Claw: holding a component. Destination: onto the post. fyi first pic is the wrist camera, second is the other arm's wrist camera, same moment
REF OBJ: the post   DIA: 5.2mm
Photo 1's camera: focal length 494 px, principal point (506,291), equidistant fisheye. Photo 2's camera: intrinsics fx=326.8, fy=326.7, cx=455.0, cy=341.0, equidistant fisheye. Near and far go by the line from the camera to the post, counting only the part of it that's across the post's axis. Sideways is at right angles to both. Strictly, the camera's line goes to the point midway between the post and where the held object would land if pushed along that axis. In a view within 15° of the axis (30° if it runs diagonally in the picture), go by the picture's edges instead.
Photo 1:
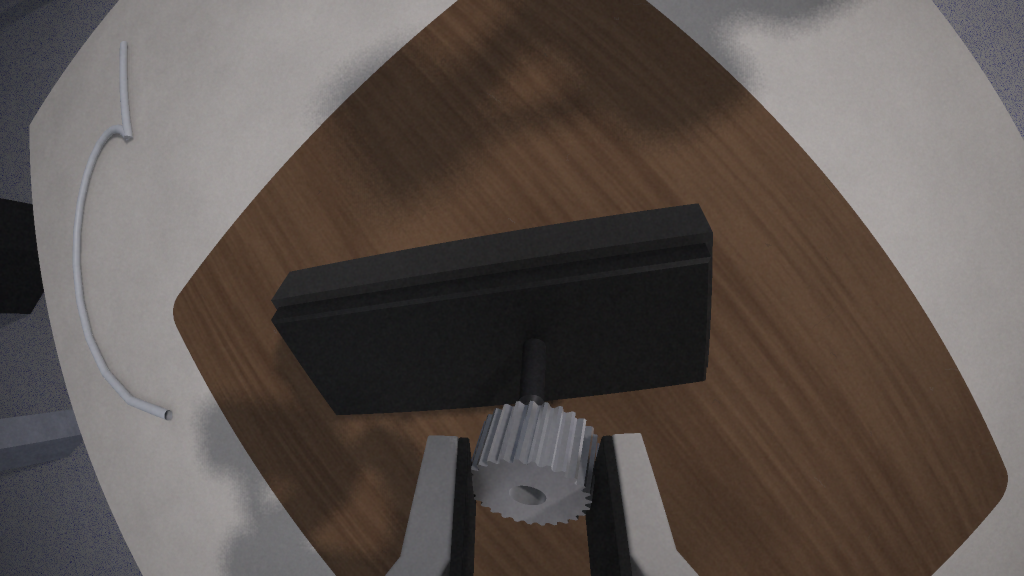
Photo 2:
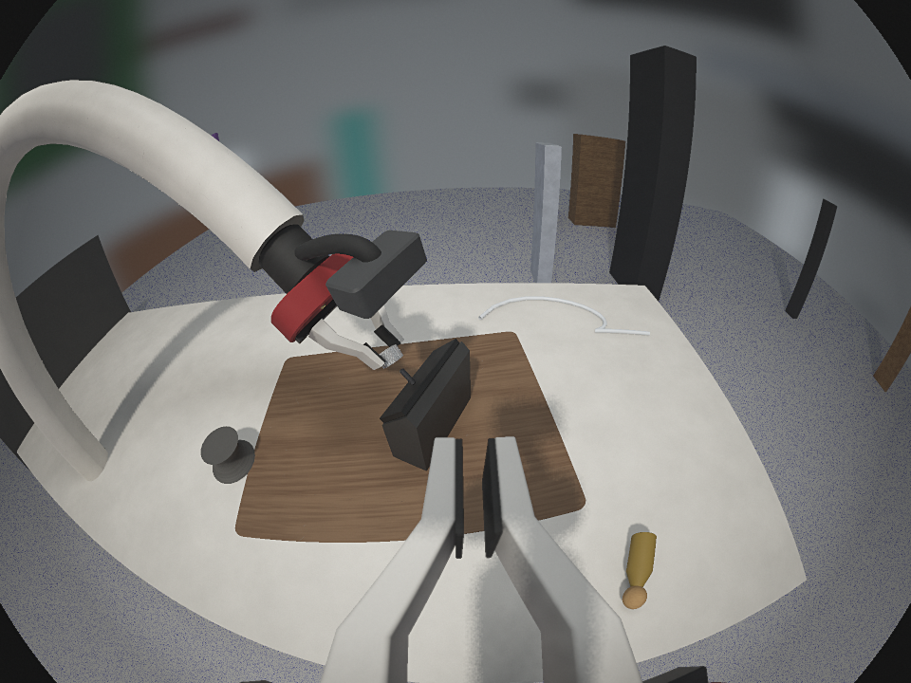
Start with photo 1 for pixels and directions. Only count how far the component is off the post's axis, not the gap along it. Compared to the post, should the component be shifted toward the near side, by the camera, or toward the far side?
Toward the far side, 4.2 mm.
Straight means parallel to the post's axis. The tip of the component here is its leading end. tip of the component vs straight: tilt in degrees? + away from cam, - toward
+2°
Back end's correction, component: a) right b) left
a
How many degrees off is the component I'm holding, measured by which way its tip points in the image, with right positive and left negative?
8°
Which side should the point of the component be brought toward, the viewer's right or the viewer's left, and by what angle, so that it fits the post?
The viewer's left, 8°
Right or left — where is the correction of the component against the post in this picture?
Left
